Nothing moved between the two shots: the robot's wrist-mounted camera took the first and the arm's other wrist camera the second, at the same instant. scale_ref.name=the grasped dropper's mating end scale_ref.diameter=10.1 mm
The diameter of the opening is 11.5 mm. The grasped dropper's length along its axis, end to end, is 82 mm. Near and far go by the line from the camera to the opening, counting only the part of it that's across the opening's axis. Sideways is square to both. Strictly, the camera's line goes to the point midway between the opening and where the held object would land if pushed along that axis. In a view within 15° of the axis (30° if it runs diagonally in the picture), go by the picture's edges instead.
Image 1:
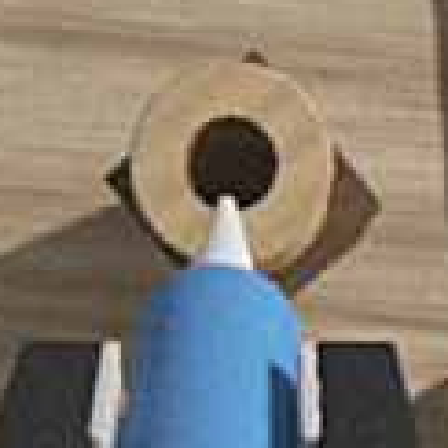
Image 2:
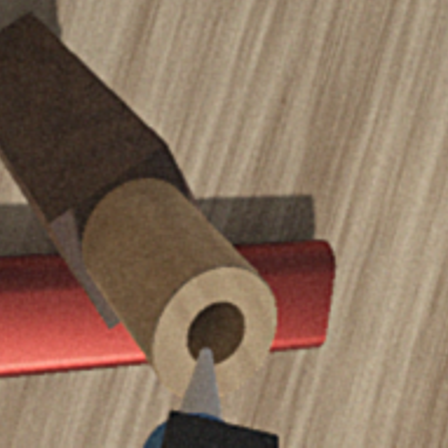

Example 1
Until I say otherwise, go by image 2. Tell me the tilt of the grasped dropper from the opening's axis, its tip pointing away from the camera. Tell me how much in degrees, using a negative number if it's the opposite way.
19.5

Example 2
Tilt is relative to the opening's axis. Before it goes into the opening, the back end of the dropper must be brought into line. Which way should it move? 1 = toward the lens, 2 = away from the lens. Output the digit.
2

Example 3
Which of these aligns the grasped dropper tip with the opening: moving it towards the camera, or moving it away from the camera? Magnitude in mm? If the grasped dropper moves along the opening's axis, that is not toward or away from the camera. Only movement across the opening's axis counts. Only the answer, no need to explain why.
away, 4.1 mm

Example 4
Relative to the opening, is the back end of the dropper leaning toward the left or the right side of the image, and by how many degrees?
Toward the left side, 17.8 degrees

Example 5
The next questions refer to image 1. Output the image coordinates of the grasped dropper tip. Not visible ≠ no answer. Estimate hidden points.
[225, 205]

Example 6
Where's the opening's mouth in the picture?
[230, 163]

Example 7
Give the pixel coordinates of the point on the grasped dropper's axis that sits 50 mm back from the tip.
[211, 415]

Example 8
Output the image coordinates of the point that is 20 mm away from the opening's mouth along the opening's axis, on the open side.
[223, 146]

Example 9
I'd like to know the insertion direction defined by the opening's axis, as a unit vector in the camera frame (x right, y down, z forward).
[0.02, -0.03, 1.00]

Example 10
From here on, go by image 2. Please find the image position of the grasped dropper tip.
[205, 354]

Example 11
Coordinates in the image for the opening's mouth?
[216, 333]

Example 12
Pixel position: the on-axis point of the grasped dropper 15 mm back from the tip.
[201, 399]

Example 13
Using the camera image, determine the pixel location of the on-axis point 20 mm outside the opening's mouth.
[265, 394]

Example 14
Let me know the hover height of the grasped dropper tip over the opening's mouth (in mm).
7.6 mm

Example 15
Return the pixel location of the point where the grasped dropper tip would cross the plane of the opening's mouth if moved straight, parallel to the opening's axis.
[189, 332]

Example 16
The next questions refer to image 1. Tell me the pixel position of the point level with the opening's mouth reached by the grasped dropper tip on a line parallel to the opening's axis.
[228, 209]
